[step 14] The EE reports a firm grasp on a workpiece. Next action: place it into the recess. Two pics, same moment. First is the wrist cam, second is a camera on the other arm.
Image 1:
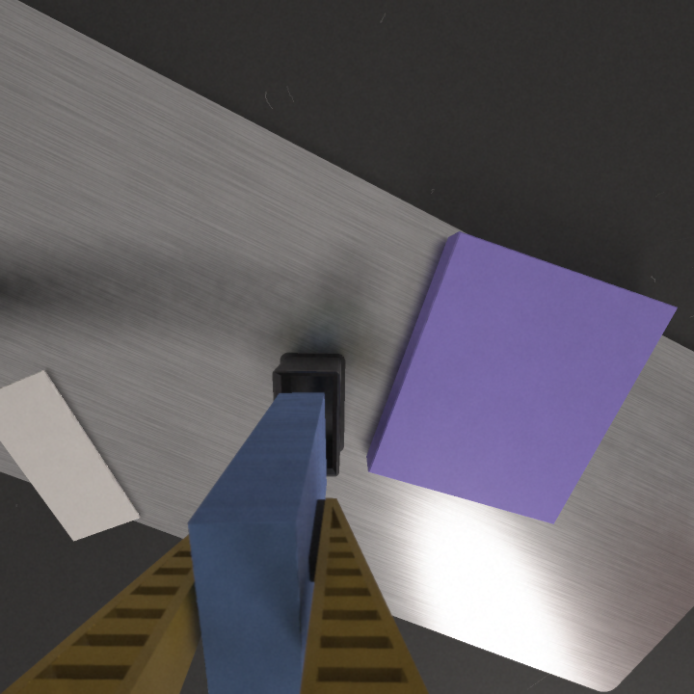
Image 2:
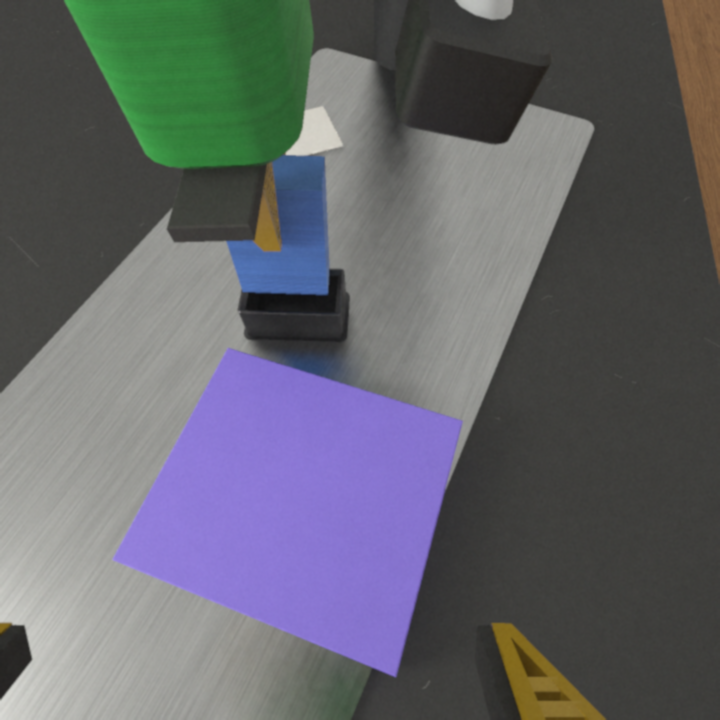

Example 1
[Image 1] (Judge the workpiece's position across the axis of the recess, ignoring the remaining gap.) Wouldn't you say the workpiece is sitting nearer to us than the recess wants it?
No

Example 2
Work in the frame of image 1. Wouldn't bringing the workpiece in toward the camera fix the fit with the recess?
Yes

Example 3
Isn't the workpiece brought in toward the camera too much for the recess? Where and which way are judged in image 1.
No

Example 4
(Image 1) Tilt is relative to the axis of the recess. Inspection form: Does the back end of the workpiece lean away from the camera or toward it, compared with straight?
The back end leans 3° toward the camera.
